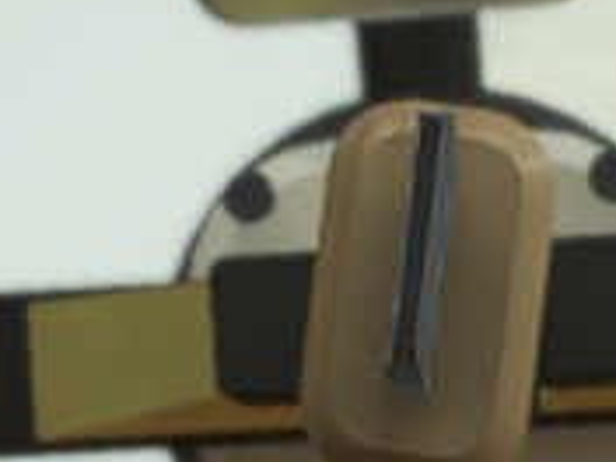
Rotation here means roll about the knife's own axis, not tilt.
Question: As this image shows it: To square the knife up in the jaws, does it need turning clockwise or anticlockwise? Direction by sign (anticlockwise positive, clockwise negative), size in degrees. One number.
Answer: 10.6
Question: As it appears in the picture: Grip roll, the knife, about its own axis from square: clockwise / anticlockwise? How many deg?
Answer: Clockwise, 10.6°
